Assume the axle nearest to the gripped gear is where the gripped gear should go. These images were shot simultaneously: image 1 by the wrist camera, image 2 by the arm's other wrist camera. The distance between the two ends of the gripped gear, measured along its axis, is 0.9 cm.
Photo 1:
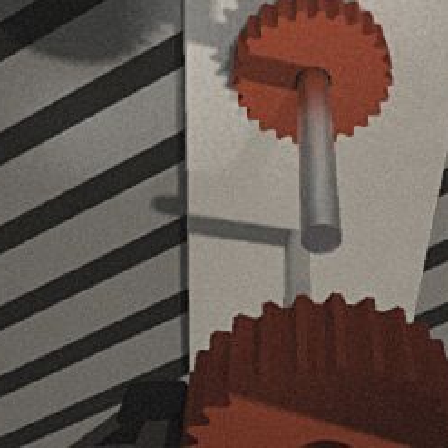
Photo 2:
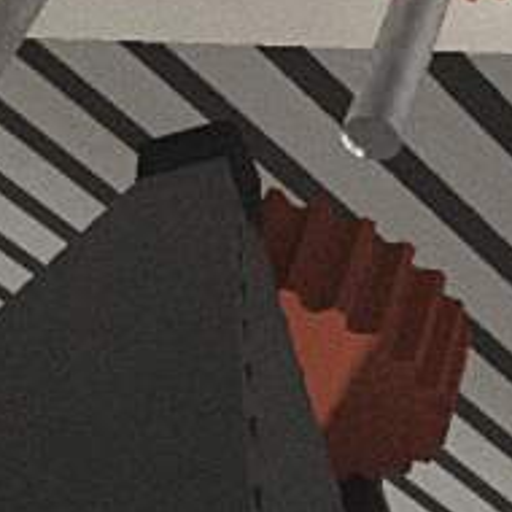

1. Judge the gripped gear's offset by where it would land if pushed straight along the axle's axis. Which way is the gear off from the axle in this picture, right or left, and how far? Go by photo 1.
Left, 1 mm
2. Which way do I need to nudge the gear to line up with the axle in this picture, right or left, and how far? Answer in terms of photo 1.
Right, 1 mm
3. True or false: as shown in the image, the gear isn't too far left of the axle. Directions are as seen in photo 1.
False
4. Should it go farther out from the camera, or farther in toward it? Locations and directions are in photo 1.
Farther in toward the camera, 1 mm.
